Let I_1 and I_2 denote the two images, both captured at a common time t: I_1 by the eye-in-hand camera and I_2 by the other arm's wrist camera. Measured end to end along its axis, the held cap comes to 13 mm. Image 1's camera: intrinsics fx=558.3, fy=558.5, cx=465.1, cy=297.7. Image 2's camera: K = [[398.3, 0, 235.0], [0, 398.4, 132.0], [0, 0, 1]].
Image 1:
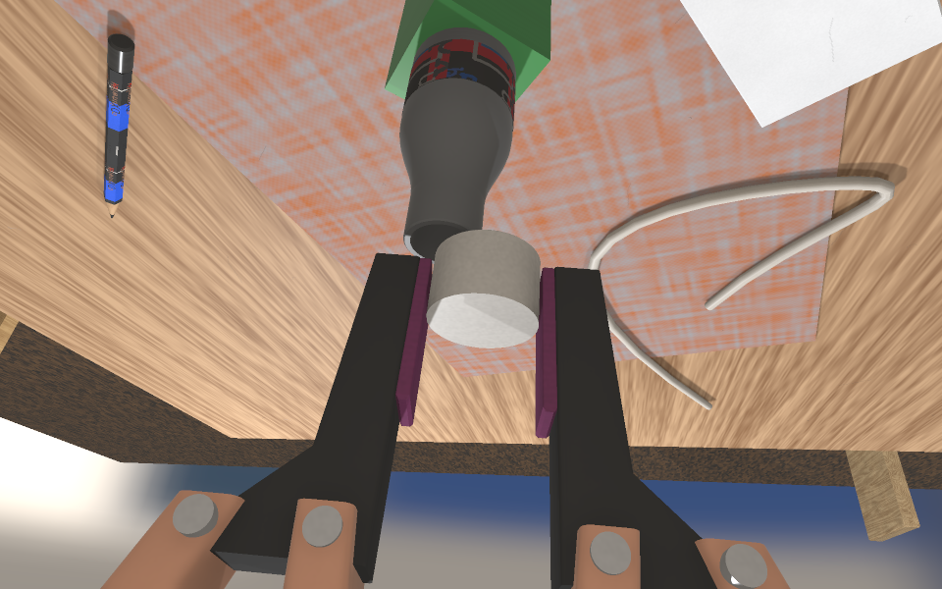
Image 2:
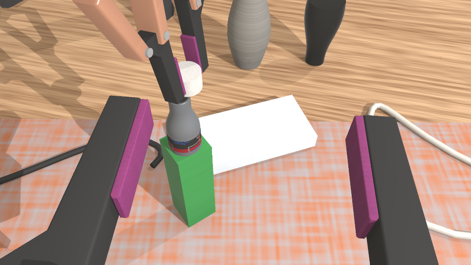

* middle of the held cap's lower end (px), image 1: (487, 261)
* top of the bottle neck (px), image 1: (441, 244)
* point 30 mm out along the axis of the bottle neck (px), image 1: (420, 404)
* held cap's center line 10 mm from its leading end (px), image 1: (483, 309)
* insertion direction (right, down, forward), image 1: [0.08, -0.86, 0.51]
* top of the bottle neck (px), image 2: (178, 96)
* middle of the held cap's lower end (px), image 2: (187, 86)
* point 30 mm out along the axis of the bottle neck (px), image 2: (173, 58)
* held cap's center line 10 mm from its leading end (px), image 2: (186, 74)
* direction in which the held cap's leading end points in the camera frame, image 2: [0.00, 0.64, 0.77]
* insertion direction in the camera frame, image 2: [-0.01, 0.64, 0.77]
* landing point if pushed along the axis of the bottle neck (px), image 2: (187, 88)
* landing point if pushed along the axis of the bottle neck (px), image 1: (488, 252)
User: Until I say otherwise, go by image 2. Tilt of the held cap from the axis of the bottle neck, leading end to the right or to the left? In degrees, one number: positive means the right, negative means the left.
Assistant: 1
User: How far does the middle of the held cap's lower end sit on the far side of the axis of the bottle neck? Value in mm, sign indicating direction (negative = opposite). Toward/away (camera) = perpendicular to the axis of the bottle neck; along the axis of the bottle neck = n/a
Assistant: 5.9
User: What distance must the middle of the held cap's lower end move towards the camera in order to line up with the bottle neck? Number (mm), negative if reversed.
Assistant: 5.9
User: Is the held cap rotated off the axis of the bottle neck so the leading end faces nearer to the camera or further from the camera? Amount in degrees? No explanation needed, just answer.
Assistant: 0°
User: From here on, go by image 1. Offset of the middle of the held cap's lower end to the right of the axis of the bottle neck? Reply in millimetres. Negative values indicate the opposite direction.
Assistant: 8.4
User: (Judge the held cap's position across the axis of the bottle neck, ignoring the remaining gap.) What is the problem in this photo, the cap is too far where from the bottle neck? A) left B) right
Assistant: B
